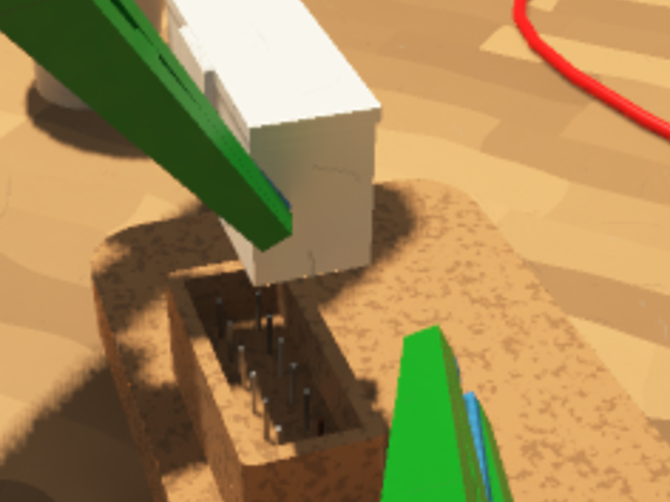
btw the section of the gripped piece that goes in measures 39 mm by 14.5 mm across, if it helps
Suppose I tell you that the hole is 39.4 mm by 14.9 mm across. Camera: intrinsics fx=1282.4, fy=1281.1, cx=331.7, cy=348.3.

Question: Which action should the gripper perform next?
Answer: It's lined up and straight, so push it straight in.

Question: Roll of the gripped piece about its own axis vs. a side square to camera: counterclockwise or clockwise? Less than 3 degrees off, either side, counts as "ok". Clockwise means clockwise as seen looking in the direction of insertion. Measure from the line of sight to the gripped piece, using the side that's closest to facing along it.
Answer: counterclockwise

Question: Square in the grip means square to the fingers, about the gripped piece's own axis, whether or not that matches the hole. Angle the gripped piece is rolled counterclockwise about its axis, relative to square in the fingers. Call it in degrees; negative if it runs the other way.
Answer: 17

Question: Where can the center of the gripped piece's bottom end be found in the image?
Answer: (265, 193)

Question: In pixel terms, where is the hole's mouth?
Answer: (267, 348)

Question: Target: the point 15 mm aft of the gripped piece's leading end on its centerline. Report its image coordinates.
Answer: (263, 89)

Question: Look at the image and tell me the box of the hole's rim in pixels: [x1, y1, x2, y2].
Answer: [182, 262, 364, 450]

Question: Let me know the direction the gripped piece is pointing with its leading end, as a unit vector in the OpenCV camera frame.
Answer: [-0.02, 0.78, 0.63]

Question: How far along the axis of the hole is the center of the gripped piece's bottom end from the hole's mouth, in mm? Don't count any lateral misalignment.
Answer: 25.9 mm

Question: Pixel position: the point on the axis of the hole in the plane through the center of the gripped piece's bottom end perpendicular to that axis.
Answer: (264, 193)

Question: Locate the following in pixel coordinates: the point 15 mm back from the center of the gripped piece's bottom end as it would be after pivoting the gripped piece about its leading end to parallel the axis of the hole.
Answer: (263, 89)

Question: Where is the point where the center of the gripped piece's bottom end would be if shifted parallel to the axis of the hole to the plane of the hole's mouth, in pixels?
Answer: (267, 348)
